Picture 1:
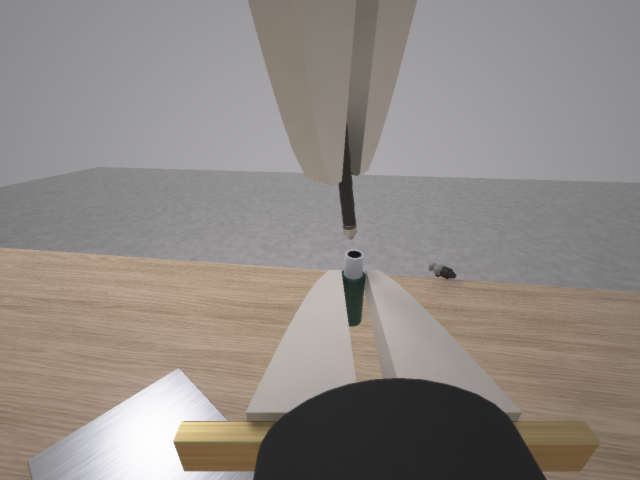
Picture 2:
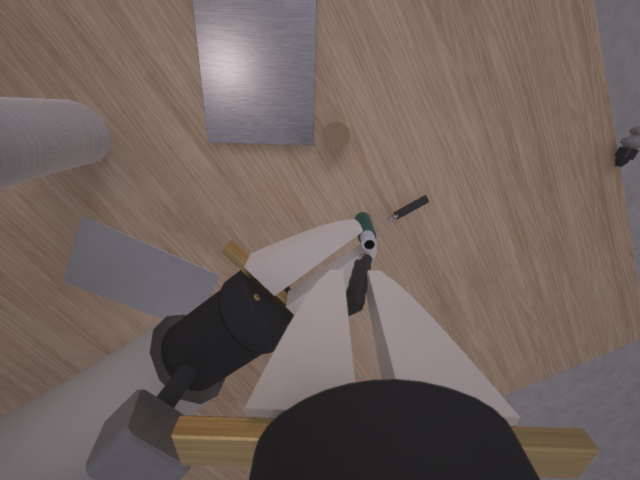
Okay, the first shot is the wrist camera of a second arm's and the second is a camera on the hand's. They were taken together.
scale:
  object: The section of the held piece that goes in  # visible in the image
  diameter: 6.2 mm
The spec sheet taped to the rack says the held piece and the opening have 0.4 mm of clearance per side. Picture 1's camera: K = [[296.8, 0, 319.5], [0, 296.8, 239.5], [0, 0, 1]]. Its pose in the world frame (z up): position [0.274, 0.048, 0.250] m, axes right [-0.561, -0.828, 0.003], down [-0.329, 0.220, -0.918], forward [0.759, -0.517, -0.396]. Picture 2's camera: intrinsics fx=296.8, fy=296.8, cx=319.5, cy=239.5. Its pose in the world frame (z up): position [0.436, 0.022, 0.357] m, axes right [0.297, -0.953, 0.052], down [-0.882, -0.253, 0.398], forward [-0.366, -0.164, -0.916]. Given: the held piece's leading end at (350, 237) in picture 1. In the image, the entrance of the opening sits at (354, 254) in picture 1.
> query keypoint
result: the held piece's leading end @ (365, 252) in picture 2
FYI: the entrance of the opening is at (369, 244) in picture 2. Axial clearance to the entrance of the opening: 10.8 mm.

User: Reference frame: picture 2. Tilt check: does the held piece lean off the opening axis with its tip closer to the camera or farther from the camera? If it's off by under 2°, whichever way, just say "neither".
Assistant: farther
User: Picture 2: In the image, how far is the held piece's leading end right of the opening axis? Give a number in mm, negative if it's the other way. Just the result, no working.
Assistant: -3.7
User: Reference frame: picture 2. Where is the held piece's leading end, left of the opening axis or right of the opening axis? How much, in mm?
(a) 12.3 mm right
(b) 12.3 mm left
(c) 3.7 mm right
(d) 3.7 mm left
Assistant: d
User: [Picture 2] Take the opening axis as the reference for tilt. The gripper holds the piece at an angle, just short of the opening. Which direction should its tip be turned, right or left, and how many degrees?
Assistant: Left, 12 degrees
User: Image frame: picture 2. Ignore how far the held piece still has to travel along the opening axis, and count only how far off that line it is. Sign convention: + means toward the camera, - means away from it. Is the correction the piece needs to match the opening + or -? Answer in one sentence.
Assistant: The correction is -.
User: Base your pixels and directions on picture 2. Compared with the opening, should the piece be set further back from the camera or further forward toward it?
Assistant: Further back
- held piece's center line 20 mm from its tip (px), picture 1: (346, 200)
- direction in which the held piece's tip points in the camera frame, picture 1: [0.15, 0.78, 0.61]
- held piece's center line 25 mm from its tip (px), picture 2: (360, 273)
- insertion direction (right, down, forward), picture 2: [0.02, -0.45, 0.89]
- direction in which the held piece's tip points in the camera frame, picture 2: [0.24, -0.42, 0.87]
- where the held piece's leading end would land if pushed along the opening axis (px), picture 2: (363, 244)
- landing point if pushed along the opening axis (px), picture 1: (349, 257)
